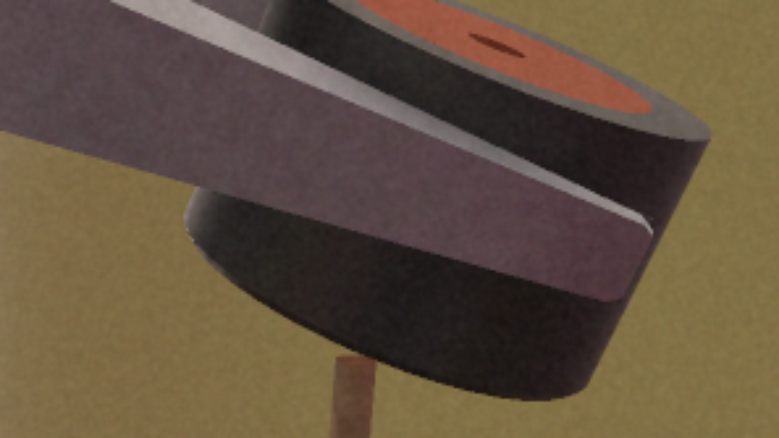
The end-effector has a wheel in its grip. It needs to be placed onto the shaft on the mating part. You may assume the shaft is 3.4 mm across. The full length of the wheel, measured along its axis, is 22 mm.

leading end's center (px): (382, 301)
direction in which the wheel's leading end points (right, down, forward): [-0.33, 0.86, 0.39]
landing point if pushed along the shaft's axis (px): (376, 372)
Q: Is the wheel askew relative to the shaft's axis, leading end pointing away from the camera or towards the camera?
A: away
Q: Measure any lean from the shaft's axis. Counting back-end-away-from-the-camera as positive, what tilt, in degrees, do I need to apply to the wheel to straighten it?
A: 5 degrees
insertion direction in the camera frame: [-0.03, 0.96, 0.29]
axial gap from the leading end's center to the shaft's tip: 5.9 mm
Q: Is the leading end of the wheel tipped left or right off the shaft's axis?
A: left
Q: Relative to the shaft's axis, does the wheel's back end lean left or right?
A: right
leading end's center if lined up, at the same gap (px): (361, 290)
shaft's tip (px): (355, 359)
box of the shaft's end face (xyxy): [335, 355, 376, 364]
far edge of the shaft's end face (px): (356, 355)
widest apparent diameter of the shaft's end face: 41 px
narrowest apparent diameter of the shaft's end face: 9 px
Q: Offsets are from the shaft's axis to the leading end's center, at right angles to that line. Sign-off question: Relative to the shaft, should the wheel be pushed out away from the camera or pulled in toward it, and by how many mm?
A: Out away from the camera, 4.2 mm
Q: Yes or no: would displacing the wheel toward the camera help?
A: No
